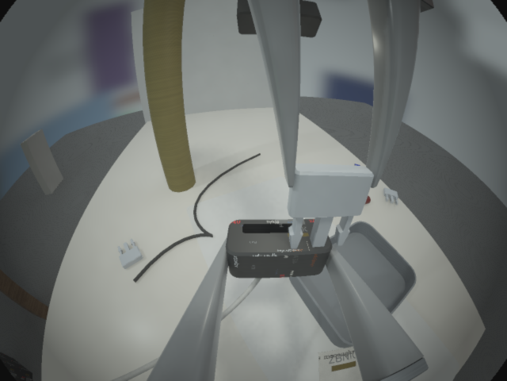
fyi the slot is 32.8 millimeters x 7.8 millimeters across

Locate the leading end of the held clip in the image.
[316, 242]
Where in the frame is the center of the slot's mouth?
[272, 228]
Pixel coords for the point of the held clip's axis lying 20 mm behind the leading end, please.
[325, 212]
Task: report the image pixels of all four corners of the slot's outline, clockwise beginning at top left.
[242, 223], [299, 223], [302, 232], [242, 233]
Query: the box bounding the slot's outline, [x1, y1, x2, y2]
[242, 223, 302, 233]
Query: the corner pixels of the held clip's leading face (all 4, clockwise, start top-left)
[289, 239], [338, 236], [342, 245], [291, 248]
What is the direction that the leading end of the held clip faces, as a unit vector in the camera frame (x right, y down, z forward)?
[0.00, 0.86, 0.52]
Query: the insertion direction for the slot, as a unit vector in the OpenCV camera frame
[0.00, 0.86, 0.52]
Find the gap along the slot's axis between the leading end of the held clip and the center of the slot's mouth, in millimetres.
0
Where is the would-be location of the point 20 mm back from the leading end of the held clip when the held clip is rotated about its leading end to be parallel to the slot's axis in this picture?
[325, 212]
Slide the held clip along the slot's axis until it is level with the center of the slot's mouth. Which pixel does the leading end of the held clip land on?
[316, 243]
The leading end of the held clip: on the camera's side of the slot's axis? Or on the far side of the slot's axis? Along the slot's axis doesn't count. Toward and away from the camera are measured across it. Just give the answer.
Camera's side
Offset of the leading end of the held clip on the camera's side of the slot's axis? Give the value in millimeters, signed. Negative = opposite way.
5
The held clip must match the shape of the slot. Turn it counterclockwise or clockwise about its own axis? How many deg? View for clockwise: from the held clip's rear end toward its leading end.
0°
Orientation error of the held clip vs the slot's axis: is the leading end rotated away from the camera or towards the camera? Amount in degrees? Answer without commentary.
0°
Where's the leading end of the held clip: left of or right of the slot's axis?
Right
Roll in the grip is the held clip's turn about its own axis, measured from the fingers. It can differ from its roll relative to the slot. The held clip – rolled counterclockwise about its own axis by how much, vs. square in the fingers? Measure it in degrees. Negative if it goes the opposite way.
0
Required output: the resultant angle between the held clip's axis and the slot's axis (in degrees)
0
